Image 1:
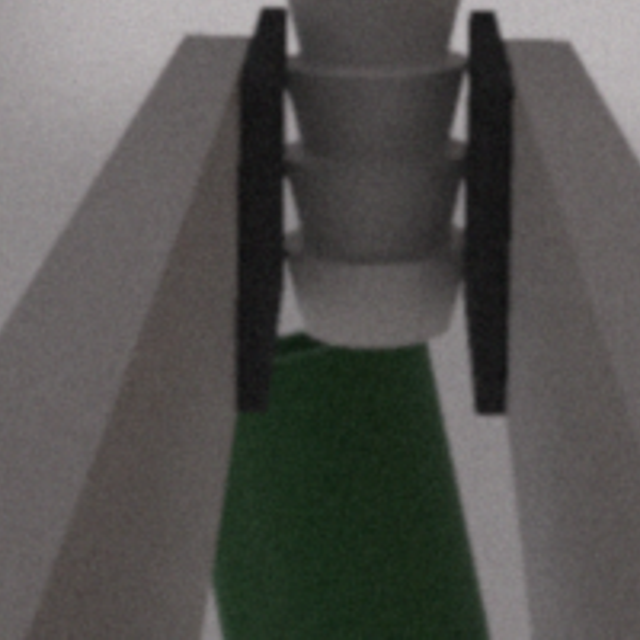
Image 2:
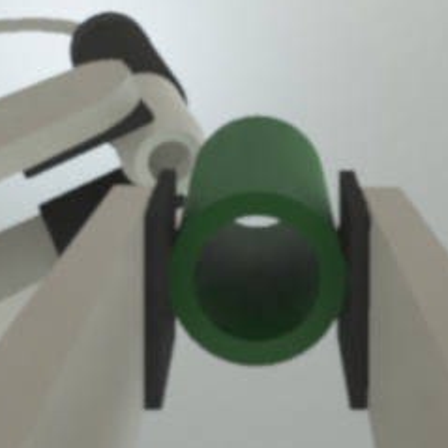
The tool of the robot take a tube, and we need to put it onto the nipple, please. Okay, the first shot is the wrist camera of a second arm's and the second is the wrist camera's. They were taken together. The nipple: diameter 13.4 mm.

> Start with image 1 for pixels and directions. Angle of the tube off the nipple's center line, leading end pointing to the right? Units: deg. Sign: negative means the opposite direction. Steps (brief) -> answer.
Leading end at (297, 342)
20 mm back along its center line: (353, 618)
If it were straight, that would be at (300, 606)
The difference has a component of 53.1 px to the right
At about 13.36 px/mm, that's 53.1 / 13.36 = 4.0 mm
Its rear end leans asin(4.0 / 20) = 12° that way, so its leading end points to the left
Answer: -12
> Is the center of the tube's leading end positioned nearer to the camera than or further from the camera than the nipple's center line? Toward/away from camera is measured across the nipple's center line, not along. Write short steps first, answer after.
Image 1: leading end at (297, 342), nipple at (377, 323)
Image 2: leading end at (257, 179), nipple at (170, 162)
Let g be the gap along the axis, d the offset away from image 1's camera, and s the offset to the right in image 1
s ≈ -5.8 mm
In image 1 it looks 1.3 mm out along the axis: 0.96 g - 0.3 d - 0.01 s = 1.3
In image 2 it looks 9.9 mm across the axis (right is positive): 0.99 d + 0.14 s = 9.9
Solving: g = 4.7 mm, d = 10.8 mm
Answer: Further
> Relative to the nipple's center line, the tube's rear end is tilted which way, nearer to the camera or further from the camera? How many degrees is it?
Nearer, 12°
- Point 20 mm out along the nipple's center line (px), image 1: (380, 606)
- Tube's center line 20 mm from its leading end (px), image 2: (257, 216)
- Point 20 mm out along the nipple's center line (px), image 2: (197, 213)
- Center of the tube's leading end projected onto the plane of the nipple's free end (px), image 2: (249, 169)
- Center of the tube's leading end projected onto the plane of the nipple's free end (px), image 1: (296, 281)
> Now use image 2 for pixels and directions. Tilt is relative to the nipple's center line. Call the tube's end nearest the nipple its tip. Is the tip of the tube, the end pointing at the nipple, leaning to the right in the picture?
Yes
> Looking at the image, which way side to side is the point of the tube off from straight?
Right
